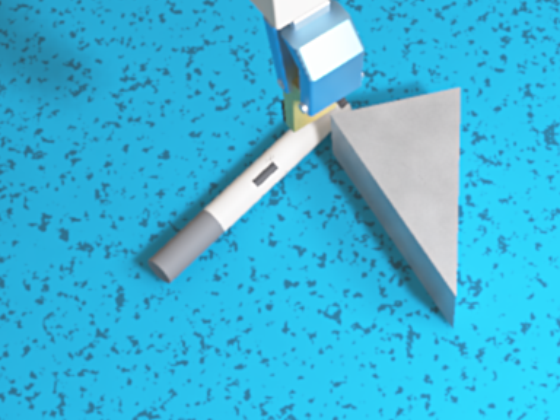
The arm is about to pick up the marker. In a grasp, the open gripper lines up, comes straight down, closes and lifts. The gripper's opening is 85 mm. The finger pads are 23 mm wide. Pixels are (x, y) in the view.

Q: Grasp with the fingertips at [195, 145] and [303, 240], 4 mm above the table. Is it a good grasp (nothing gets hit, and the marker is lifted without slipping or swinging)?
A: Yes.
